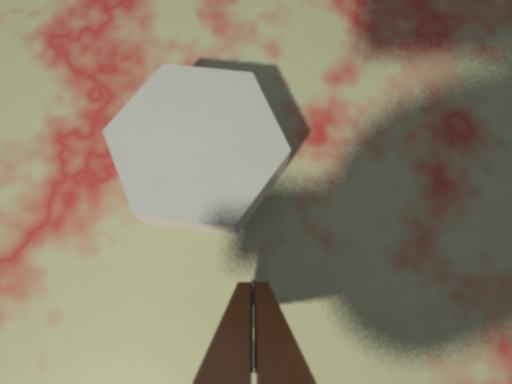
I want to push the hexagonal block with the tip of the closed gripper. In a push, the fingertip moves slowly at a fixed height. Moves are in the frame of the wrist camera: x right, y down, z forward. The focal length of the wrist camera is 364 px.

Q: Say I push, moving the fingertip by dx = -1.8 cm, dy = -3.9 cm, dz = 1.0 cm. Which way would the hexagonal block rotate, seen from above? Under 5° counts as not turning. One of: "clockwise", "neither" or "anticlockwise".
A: neither
